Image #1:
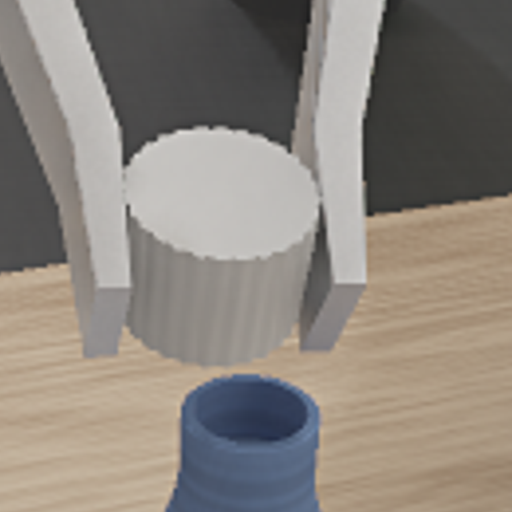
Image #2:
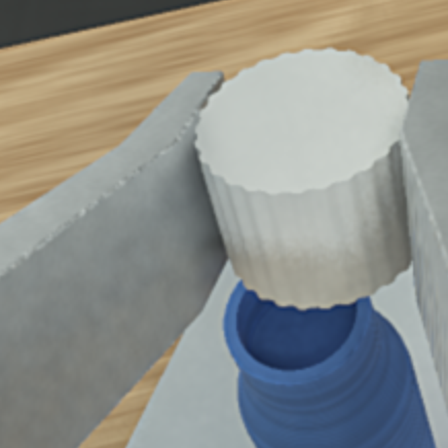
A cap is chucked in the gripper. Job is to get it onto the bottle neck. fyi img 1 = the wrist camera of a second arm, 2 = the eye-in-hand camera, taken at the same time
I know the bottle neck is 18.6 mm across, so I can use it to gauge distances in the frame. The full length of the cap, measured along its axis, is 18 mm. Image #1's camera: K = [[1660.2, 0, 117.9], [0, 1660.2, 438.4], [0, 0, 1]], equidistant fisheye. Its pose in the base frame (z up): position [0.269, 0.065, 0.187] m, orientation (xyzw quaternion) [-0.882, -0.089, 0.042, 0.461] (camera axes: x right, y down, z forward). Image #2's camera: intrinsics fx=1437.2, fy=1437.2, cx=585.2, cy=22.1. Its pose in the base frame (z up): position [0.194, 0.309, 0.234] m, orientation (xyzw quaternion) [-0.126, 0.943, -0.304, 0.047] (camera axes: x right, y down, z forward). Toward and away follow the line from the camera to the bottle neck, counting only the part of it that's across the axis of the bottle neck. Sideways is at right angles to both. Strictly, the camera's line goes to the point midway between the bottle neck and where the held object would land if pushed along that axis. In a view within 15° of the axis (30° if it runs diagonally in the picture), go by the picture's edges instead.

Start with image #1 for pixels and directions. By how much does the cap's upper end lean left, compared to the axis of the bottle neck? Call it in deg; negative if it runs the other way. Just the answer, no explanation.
-4

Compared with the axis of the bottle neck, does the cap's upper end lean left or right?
Right

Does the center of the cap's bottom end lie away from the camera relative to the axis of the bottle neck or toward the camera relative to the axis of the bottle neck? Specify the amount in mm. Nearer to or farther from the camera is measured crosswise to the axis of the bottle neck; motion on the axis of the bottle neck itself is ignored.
Toward, 3 mm

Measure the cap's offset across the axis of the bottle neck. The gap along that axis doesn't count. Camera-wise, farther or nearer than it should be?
Nearer

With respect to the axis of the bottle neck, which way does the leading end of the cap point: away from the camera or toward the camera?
Away
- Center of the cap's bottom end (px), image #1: (206, 298)
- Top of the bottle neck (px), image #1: (250, 410)
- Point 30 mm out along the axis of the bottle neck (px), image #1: (263, 206)
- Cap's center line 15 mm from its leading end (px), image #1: (219, 209)
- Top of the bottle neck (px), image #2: (296, 313)
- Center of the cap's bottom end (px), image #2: (329, 231)
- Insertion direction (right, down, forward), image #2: [0.01, 0.58, 0.81]
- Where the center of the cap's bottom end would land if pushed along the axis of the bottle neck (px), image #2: (352, 298)
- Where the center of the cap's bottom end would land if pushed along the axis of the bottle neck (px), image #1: (201, 420)

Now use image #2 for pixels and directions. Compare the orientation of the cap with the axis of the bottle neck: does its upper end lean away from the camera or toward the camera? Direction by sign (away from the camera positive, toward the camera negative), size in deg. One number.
+15
